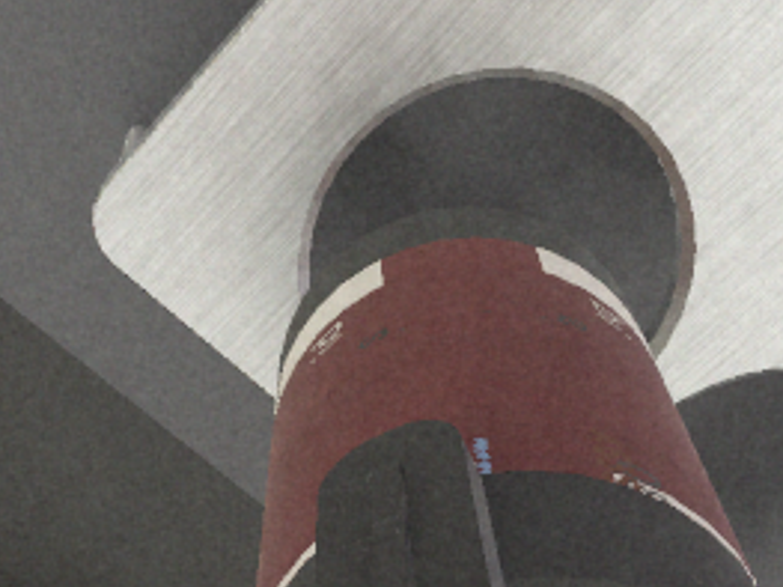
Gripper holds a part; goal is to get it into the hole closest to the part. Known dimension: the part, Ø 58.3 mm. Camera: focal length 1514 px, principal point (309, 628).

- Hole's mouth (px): (495, 272)
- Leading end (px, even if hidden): (458, 382)
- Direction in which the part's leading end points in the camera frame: [0.02, -0.53, 0.85]
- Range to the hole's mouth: 26.8 cm
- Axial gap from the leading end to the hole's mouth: 23.6 mm
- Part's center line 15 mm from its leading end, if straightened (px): (466, 425)
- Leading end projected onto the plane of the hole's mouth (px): (447, 322)

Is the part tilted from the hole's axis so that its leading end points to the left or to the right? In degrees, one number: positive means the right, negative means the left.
0

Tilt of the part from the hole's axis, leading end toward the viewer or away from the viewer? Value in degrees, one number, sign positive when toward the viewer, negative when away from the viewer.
-4

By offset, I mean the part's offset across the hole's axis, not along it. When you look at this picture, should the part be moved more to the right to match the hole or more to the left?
right

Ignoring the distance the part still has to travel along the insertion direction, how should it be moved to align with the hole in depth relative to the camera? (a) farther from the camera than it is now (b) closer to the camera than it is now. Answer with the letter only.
b

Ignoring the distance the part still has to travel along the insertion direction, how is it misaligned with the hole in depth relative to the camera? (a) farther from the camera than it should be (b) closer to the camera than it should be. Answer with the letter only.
a
